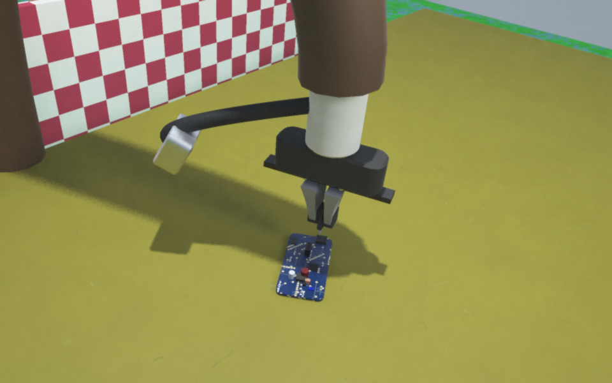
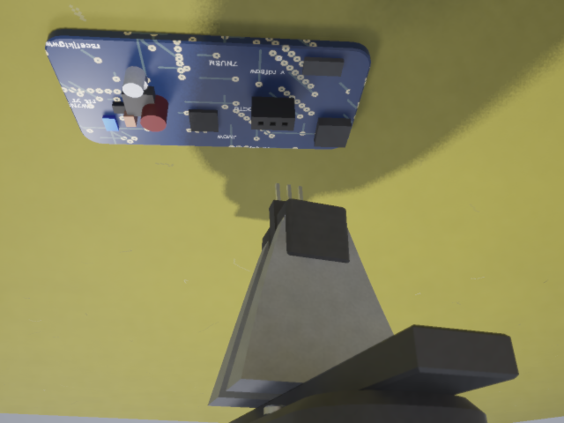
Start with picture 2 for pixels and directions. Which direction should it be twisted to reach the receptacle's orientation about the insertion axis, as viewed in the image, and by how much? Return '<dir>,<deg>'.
counterclockwise,13

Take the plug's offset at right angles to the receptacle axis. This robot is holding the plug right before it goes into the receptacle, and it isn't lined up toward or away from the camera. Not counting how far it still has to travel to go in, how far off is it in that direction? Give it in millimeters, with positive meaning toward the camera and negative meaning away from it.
-9.8 mm

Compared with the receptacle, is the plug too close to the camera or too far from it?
Too far

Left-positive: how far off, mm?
-4.0 mm
